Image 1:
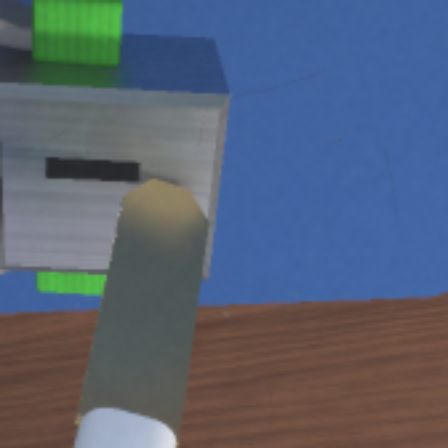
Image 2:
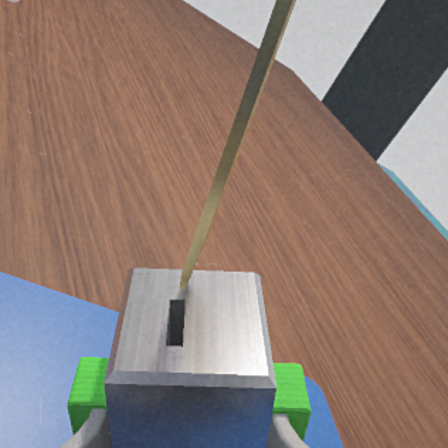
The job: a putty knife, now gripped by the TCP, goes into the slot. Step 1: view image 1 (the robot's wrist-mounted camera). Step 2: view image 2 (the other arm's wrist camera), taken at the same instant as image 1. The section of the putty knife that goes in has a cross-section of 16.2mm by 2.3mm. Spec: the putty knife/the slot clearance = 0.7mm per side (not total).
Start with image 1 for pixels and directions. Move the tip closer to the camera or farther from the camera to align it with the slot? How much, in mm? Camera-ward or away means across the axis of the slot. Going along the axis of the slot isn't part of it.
Closer, 3.1 mm
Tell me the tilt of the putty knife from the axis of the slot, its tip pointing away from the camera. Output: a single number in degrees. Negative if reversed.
-15
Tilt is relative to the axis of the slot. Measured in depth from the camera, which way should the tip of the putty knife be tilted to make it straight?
Away from the camera
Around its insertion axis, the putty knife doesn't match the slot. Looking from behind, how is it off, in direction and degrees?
Clockwise by 12°
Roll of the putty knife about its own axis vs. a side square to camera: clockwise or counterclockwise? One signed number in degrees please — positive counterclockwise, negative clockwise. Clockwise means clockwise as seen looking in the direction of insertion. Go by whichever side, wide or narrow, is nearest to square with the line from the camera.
-8
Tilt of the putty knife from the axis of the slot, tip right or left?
Right
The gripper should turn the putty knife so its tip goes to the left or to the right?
So the tip goes to the left.
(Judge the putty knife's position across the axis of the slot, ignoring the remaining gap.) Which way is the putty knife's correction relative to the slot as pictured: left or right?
Left
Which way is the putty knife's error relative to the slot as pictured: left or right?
Right
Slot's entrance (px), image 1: [92, 170]
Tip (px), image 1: [170, 186]
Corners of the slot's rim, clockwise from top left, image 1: [45, 157], [140, 162], [139, 182], [45, 177]
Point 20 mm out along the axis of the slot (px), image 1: [91, 212]
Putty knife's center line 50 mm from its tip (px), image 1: [135, 381]
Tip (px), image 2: [185, 280]
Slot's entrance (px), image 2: [176, 321]
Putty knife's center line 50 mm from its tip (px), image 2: [270, 44]
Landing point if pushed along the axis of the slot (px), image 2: [185, 286]
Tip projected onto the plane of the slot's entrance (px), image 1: [169, 183]
